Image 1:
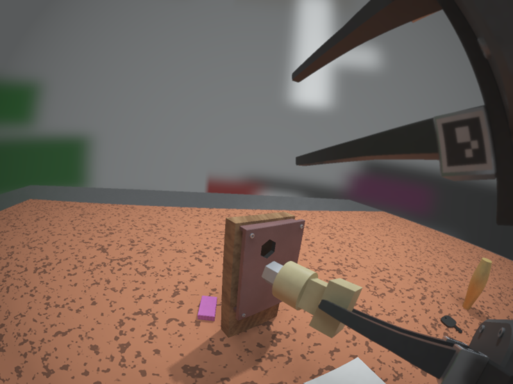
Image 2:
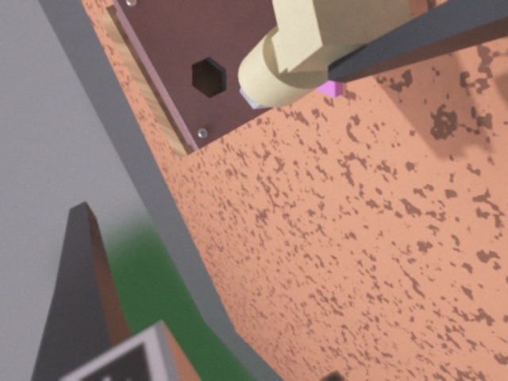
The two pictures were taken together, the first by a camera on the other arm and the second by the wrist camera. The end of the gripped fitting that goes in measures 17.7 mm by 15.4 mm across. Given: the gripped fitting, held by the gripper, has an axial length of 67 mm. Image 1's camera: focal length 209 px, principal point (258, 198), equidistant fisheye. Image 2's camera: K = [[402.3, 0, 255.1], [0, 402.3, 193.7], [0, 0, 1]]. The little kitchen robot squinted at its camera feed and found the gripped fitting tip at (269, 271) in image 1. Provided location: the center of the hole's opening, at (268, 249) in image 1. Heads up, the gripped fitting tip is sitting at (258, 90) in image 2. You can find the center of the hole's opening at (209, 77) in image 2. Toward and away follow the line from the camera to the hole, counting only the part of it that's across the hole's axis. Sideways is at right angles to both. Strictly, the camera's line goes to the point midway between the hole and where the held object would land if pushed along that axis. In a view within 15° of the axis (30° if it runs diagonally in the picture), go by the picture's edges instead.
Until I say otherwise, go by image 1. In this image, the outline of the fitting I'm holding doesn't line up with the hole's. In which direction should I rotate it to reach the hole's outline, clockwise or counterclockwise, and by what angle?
Counterclockwise, 19.1°.

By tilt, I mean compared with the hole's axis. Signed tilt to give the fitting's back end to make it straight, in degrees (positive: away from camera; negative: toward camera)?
-4.4°

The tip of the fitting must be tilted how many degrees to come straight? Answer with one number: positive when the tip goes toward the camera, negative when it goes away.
-4.4°

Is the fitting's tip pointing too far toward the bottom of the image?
Yes

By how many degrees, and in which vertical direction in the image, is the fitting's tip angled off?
3.3° down

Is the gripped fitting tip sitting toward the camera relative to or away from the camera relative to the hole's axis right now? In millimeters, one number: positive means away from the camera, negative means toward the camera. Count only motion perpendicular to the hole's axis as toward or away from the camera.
-8

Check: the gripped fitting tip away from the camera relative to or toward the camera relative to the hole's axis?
Toward
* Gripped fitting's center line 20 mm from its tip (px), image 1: (289, 282)
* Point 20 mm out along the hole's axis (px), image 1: (284, 258)
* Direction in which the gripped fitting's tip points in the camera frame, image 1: [-0.69, -0.20, 0.69]
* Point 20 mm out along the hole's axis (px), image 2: (227, 63)
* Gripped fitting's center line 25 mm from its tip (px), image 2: (287, 66)
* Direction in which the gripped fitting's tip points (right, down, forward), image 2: [-0.40, 0.10, 0.91]
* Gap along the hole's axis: 20 mm
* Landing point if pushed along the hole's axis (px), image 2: (238, 101)
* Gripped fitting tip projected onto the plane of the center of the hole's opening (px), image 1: (253, 260)

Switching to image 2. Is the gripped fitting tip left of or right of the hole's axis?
Right
